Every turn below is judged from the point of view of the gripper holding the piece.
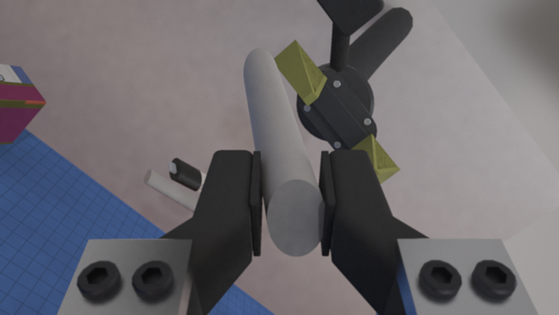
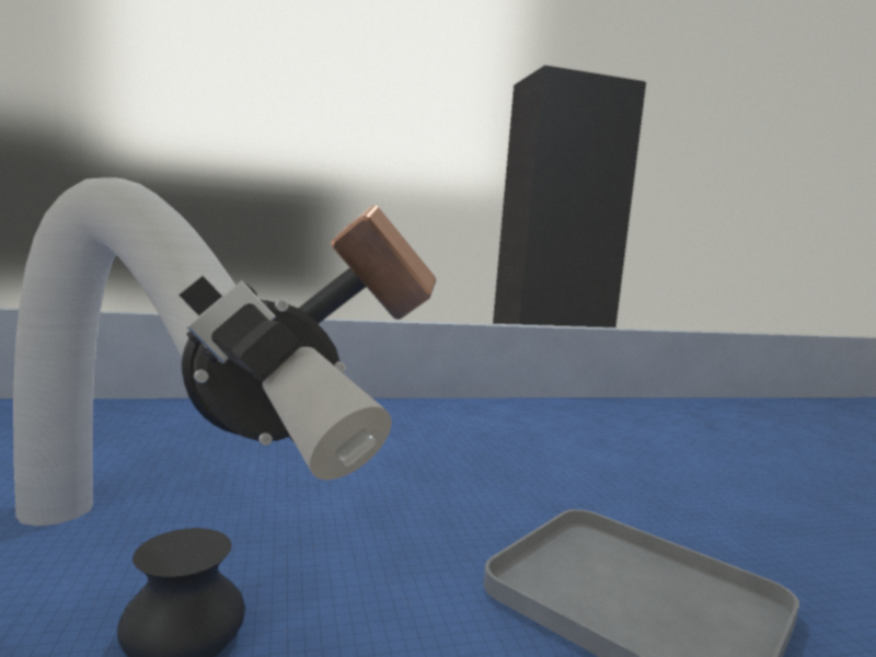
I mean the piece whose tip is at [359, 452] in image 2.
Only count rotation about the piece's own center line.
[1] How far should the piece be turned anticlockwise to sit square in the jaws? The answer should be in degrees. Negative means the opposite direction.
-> -5
